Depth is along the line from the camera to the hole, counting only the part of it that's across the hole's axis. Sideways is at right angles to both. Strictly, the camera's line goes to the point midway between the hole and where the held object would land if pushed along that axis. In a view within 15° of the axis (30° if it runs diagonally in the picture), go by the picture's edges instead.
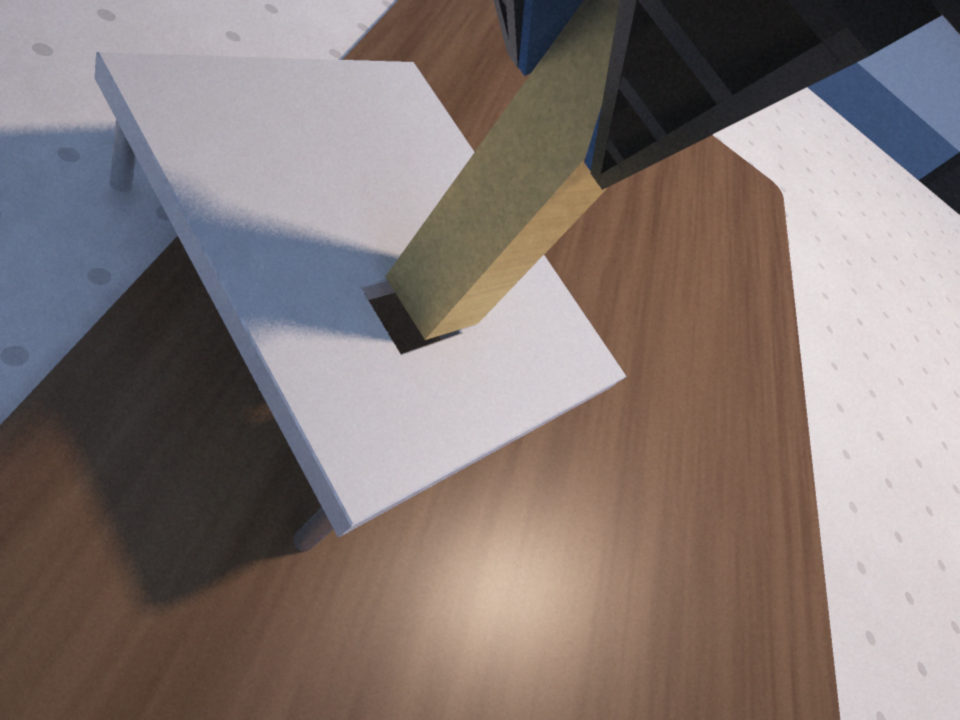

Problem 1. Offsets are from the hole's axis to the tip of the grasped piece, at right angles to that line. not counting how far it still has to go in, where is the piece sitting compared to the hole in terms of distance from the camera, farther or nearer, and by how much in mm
farther, 5.0 mm
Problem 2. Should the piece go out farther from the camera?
No
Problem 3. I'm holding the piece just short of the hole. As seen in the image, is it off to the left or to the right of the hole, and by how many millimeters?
To the right, 2.2 mm
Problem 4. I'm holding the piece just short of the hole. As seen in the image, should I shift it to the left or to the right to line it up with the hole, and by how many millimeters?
To the left, 2.2 mm
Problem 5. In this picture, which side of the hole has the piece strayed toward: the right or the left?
It has strayed toward the right.
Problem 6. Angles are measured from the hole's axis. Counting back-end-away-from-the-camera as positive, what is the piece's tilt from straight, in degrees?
5 degrees
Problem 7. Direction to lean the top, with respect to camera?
Toward the camera.
